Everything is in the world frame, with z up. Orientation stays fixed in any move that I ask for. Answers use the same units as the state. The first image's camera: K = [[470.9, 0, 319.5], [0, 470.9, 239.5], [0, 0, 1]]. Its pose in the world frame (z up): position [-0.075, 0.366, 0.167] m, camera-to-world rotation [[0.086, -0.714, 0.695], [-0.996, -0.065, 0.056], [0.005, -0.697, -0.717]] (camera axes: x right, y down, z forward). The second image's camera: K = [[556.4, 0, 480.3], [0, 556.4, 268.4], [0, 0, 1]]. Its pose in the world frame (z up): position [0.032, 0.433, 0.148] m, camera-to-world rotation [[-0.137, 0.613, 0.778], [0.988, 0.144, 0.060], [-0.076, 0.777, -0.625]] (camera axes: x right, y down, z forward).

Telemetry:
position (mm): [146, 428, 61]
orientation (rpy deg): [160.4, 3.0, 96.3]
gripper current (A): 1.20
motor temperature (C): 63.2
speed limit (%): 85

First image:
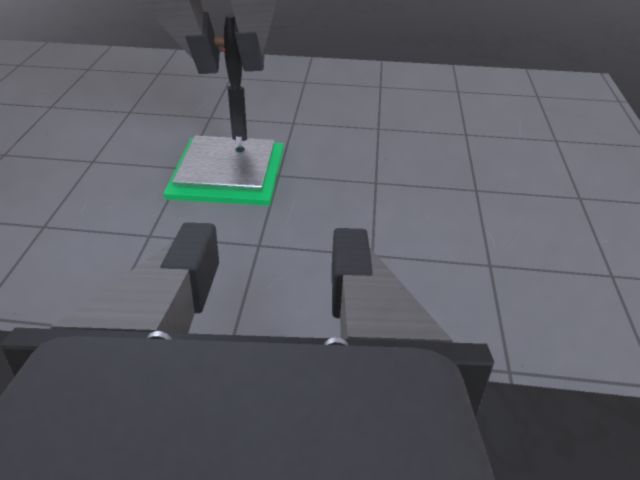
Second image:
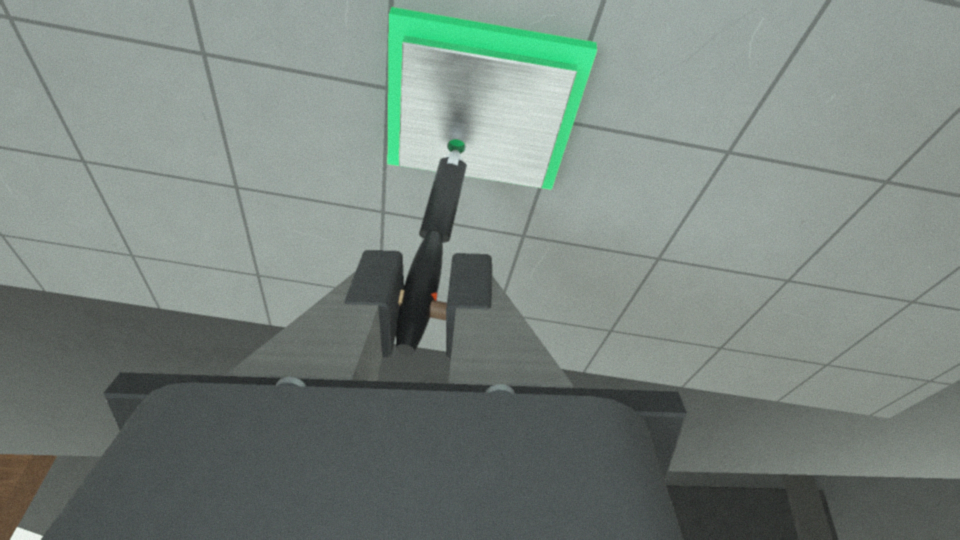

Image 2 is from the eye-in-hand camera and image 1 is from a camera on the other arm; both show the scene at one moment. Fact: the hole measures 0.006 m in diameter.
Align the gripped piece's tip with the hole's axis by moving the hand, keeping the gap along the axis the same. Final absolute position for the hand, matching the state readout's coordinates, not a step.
[144, 428, 61]
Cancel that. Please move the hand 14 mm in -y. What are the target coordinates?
[146, 414, 61]
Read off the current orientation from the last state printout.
[160.4, 3.0, 96.3]
